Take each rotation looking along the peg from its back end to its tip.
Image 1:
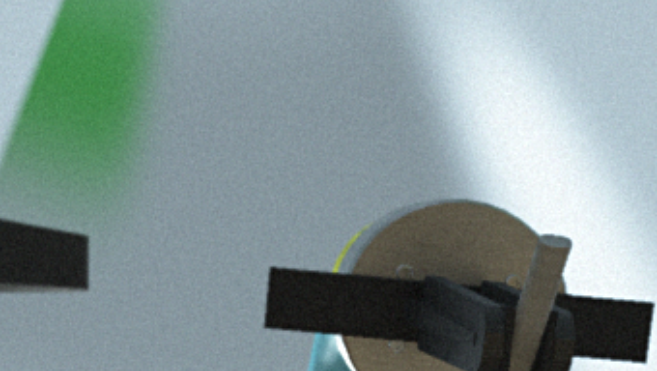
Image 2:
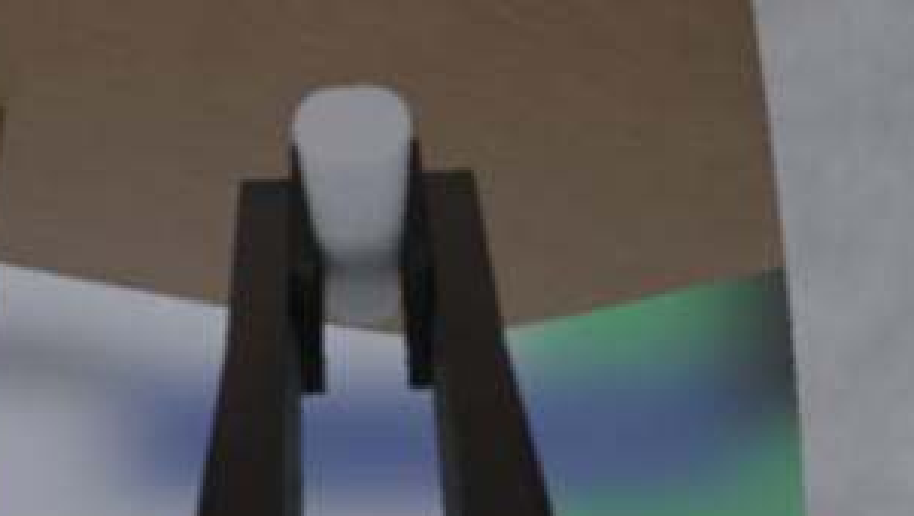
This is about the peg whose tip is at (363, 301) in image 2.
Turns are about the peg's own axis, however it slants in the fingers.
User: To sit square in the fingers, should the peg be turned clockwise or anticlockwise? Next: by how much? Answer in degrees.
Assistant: 0.0°
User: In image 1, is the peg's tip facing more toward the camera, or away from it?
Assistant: toward
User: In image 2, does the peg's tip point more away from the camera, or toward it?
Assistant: away
